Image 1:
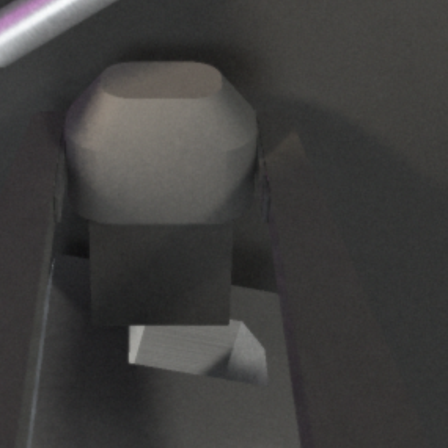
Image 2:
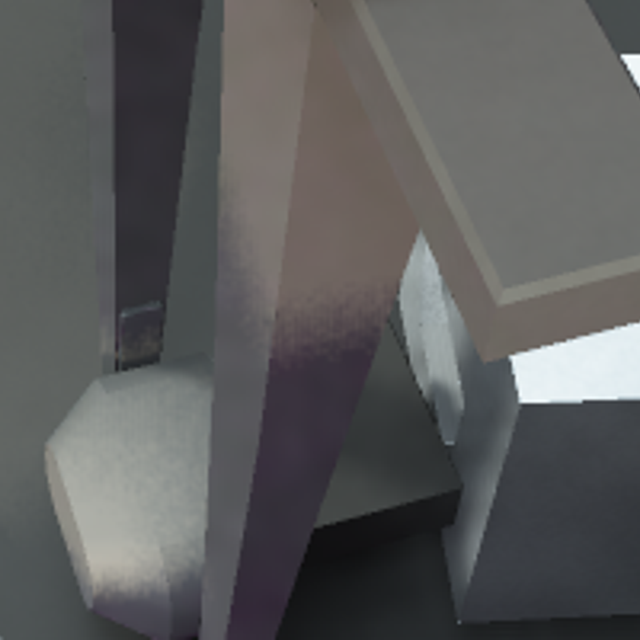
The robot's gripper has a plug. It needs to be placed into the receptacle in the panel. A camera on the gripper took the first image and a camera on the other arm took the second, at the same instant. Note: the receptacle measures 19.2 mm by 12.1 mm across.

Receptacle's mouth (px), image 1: (197, 343)
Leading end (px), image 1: (160, 298)
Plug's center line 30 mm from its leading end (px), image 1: (161, 114)
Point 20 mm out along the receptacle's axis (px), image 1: (234, 227)
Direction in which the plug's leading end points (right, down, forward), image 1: [0.00, 0.91, 0.41]
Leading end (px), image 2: (419, 432)
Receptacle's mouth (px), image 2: (438, 349)
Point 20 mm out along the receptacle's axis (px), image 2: (232, 359)
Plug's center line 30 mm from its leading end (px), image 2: (121, 511)
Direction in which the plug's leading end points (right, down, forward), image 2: [0.96, -0.19, 0.21]
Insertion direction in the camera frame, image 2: [1.00, -0.03, 0.06]
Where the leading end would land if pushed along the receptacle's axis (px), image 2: (441, 431)
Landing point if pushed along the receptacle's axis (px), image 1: (157, 310)
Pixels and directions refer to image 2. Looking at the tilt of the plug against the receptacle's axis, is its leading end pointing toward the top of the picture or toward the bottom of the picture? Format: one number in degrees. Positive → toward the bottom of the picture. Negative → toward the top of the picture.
-11
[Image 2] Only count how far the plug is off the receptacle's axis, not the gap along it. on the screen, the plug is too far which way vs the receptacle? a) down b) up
a
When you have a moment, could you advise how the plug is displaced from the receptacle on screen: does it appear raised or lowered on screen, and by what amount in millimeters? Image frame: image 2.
Lowered, 7.6 mm
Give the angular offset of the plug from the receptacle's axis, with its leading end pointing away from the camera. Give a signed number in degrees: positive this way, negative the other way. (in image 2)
6
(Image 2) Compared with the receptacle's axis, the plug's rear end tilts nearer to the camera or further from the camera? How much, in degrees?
Nearer, 6°
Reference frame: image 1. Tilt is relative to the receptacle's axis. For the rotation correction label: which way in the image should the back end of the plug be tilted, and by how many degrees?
Right, 13°
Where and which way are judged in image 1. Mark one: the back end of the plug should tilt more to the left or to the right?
right
